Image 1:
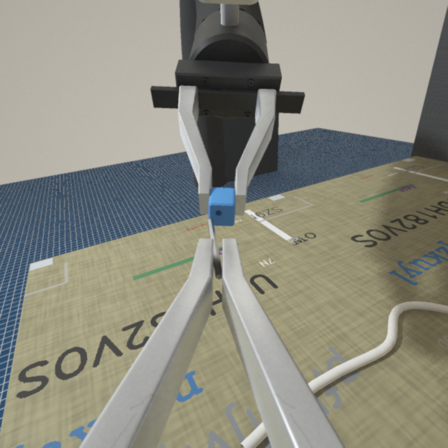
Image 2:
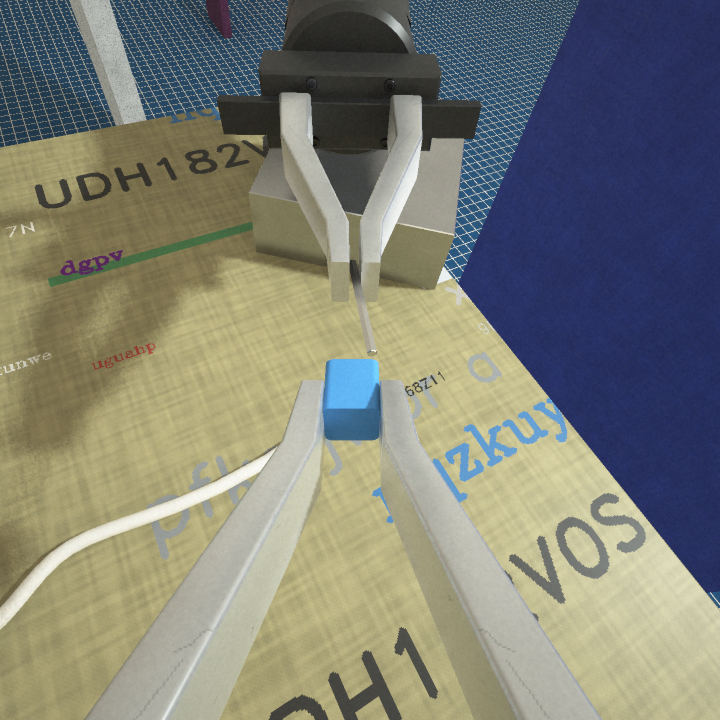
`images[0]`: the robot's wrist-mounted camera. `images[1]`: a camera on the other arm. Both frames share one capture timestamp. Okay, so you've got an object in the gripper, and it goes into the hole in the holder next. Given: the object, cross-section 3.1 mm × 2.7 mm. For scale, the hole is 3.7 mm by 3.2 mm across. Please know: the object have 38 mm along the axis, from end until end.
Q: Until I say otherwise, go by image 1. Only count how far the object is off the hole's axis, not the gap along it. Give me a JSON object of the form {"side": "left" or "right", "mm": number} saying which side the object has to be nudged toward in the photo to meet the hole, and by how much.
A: {"side": "right", "mm": 3.8}
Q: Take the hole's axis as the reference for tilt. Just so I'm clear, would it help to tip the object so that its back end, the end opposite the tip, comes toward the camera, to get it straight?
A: No
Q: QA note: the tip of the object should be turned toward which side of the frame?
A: Right
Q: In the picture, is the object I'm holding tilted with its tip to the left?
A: Yes
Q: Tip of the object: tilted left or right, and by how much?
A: Left by 8.7°
